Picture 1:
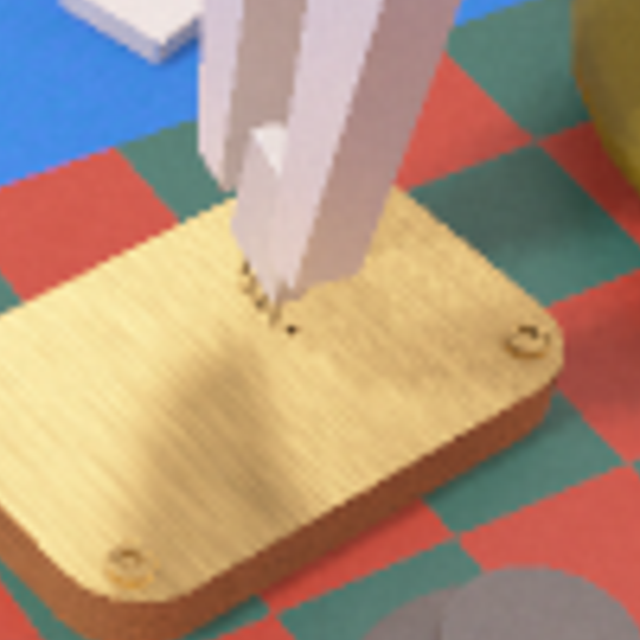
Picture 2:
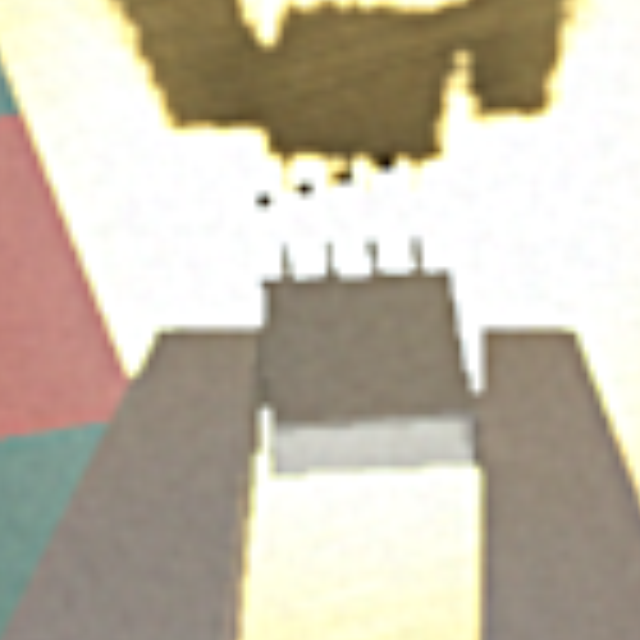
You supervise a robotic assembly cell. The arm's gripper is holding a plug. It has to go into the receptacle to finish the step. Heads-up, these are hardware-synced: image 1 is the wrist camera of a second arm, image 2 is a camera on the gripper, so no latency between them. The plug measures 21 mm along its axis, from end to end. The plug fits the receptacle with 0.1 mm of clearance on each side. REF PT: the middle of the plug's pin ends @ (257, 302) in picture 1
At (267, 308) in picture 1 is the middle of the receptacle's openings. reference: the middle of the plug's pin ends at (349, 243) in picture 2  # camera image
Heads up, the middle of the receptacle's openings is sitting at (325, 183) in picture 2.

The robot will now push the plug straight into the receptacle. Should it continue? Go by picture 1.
No. Swing the plug's back end 3° farther from the camera, pivoting on its tip. Twist it 17° counterclockwise, as seen from its back end. Shift the plug 1.2 mm right and 2.4 mm farther from the camera. Then slide it straight in.
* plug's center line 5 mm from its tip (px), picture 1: (264, 270)
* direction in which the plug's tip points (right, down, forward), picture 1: [-0.03, 0.64, 0.76]
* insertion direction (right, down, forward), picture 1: [-0.02, 0.68, 0.73]
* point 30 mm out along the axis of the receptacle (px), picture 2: (324, 473)
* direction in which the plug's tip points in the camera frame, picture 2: [-0.09, -0.39, 0.92]
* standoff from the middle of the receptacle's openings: 3.1 mm
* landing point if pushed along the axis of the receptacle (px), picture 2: (349, 216)
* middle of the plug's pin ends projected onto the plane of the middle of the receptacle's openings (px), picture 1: (253, 322)
